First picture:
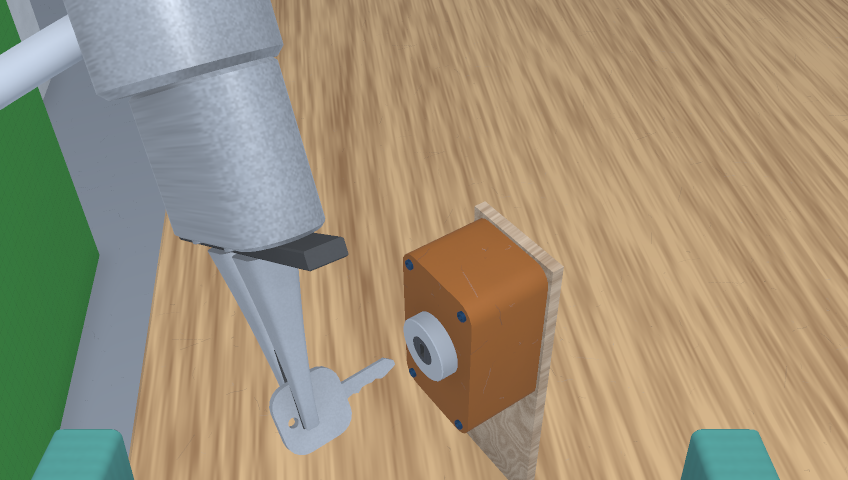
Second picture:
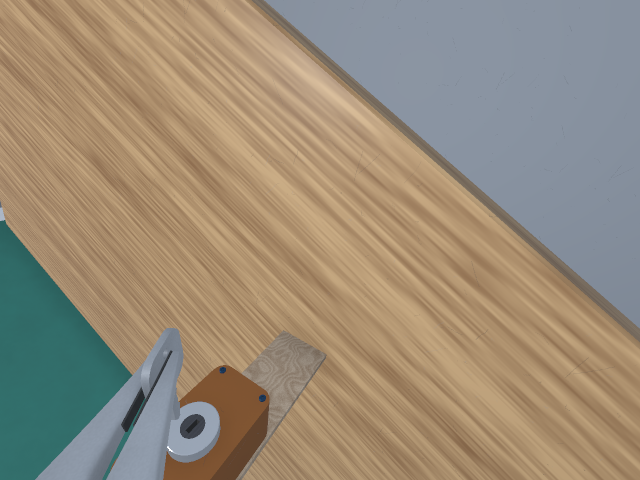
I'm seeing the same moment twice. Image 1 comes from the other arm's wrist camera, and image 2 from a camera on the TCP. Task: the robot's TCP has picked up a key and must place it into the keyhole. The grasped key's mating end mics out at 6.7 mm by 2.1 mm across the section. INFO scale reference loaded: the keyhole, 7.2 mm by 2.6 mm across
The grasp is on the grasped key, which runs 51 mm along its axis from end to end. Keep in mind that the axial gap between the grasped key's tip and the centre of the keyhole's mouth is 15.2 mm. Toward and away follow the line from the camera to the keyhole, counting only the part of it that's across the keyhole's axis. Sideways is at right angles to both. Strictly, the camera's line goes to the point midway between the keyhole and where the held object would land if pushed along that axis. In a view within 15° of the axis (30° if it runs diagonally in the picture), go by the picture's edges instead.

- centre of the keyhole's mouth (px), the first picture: (422, 350)
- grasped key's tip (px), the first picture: (393, 361)
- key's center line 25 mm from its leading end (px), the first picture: (338, 394)
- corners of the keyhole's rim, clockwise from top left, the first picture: (420, 342), (424, 346), (424, 358), (420, 354)
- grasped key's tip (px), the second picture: (177, 416)
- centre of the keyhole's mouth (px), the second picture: (192, 426)
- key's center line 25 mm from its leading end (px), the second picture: (169, 384)
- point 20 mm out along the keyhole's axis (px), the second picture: (189, 404)
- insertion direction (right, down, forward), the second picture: [-0.12, 0.86, 0.49]
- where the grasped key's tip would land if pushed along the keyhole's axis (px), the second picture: (180, 433)
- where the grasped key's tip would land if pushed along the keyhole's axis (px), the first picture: (425, 344)

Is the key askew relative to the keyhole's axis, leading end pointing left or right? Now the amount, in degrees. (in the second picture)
right, 1 degree

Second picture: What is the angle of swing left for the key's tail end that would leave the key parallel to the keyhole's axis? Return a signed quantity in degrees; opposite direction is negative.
-1

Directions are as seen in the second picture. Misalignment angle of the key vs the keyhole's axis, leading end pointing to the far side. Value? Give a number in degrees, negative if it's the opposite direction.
-2

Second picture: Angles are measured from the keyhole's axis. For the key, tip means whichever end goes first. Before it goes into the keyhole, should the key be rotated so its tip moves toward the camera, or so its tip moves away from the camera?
It should be rotated so its tip moves away from the camera.

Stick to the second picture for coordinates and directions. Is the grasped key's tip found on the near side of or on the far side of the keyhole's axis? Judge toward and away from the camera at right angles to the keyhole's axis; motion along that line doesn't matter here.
near side

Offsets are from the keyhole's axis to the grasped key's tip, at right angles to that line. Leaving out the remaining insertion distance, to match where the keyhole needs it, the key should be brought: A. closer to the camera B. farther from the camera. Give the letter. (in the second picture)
B

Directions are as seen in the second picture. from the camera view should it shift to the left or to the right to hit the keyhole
to the right

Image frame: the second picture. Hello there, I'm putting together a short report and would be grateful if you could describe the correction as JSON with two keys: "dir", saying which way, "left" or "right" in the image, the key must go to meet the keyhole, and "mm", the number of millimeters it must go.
{"dir": "right", "mm": 6.1}

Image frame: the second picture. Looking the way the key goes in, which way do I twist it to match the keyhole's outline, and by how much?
Clockwise, 31°

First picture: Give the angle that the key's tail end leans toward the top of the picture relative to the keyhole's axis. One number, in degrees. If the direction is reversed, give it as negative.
-2
